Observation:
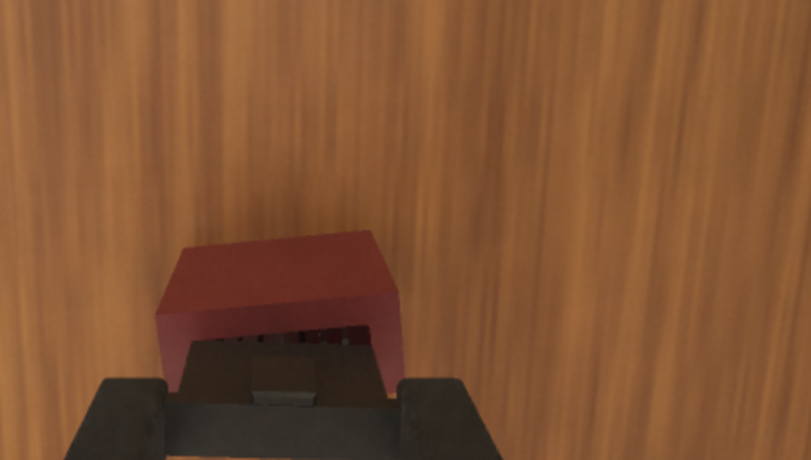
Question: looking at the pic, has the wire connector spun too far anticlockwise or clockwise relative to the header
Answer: clockwise
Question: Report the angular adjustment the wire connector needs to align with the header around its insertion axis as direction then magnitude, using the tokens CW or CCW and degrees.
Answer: CCW 8
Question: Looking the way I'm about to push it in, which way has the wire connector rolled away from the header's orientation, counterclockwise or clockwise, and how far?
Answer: Clockwise, 8°.
